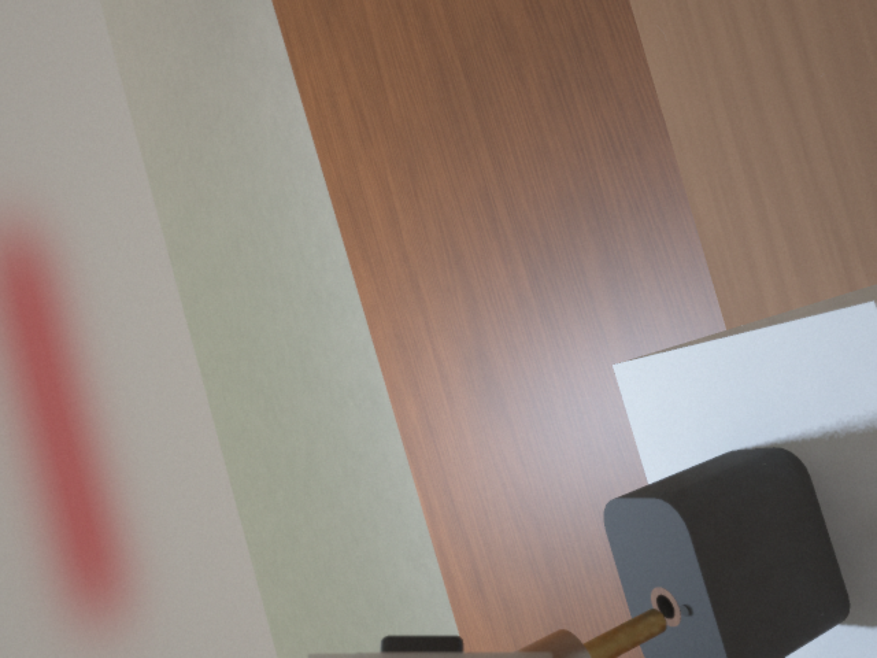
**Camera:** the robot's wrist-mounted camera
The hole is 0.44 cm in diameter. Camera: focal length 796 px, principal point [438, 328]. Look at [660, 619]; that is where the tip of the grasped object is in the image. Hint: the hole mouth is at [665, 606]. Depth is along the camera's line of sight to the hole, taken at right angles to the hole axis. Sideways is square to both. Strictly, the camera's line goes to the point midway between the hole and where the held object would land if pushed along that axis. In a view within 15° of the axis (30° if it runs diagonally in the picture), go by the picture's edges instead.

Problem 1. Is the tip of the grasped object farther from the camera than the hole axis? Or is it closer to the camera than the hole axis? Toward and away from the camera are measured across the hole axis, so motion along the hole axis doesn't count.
closer
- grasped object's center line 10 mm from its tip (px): [614, 643]
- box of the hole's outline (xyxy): [656, 594, 675, 619]
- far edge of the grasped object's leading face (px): [655, 621]
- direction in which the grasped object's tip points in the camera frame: [0.86, -0.21, 0.47]
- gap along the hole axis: 6.6 mm
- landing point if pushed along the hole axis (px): [688, 603]
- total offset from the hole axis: 6.2 mm
